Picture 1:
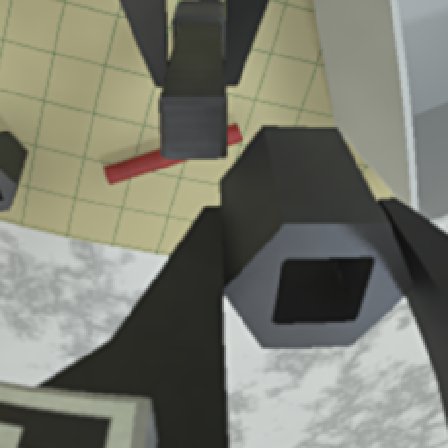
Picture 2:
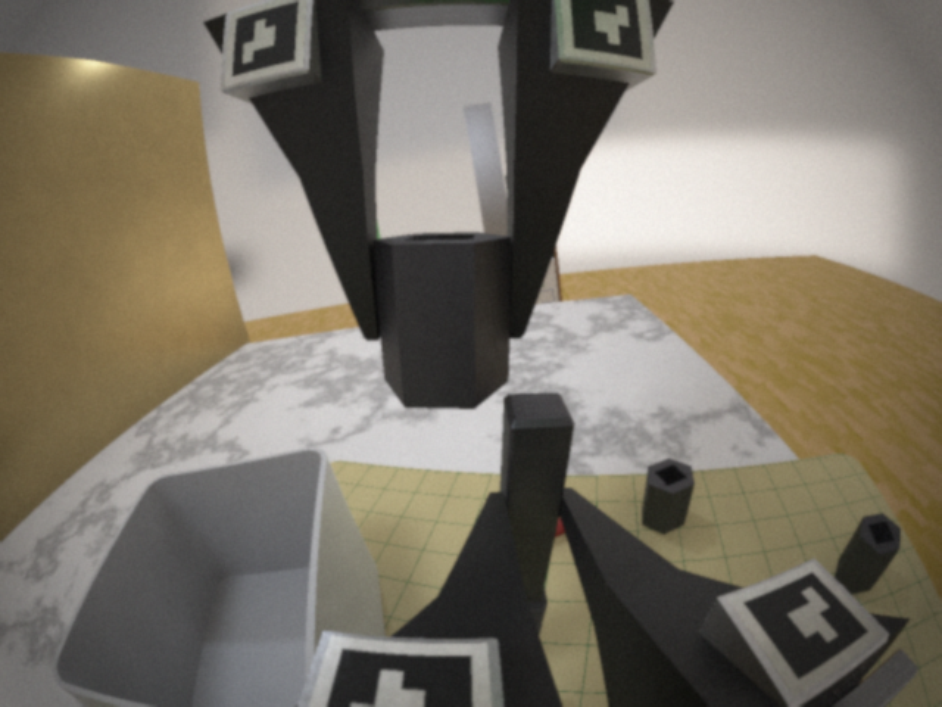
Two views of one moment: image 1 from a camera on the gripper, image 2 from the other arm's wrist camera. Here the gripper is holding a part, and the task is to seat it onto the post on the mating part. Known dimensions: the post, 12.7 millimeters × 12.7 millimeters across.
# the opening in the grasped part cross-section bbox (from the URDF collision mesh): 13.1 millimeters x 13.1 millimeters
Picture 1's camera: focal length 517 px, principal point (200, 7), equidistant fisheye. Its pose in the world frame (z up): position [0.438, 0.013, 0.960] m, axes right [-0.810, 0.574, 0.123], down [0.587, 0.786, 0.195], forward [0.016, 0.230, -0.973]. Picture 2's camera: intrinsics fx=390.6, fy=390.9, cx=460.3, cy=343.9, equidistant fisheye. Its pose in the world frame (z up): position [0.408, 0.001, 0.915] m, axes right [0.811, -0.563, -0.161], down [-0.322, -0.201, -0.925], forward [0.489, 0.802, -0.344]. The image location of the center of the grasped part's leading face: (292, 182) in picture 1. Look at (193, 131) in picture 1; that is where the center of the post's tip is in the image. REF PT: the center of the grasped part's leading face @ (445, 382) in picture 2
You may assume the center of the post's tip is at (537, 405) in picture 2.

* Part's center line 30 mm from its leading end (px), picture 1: (320, 285)
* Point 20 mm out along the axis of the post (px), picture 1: (188, 188)
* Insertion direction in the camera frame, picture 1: [0.02, -0.19, 0.98]
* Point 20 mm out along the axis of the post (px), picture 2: (544, 307)
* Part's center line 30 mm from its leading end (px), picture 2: (441, 245)
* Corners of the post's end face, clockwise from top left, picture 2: (508, 393), (557, 391), (570, 417), (515, 419)
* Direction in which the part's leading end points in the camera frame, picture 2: [0.02, 0.94, 0.35]
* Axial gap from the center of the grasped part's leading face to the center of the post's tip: 0.1 mm
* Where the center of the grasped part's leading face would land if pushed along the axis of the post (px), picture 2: (445, 382)
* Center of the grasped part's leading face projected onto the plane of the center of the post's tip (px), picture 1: (292, 181)

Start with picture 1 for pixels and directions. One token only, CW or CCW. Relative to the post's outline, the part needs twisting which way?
CCW

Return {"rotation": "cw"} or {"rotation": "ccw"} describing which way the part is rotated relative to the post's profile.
{"rotation": "cw"}

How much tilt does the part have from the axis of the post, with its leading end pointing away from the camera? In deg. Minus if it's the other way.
0

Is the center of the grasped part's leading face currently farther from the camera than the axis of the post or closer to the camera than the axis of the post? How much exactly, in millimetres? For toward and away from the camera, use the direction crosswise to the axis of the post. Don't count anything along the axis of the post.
Farther, 13.3 mm

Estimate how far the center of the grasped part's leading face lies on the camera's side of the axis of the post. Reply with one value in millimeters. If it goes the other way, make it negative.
-13.3

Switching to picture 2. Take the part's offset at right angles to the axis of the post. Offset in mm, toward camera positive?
-9.6 mm
